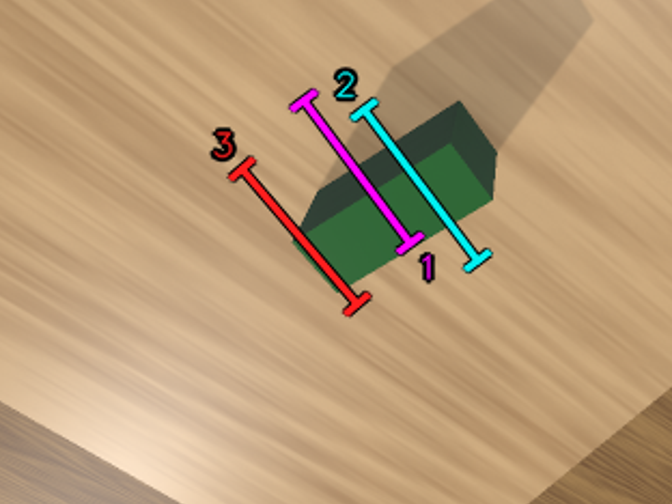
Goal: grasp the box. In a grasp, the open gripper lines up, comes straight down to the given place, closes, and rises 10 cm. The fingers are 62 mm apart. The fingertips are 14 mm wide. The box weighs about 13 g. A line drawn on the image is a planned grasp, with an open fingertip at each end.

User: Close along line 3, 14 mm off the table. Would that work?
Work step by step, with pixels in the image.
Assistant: Open fingertips: (242, 169) and (357, 304)
Way in: clear.
Between the pads: nothing. They close 2 mm to the side of it.
Answer: No.
